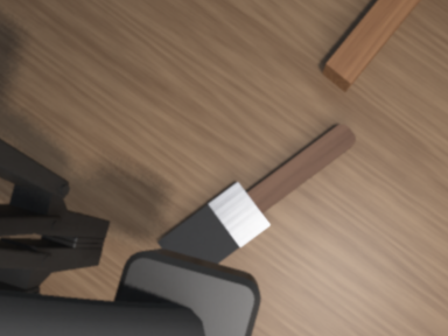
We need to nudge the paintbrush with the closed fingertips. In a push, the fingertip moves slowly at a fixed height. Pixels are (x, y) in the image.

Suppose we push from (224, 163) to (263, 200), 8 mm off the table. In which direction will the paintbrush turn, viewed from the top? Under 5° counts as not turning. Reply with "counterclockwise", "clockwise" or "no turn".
clockwise
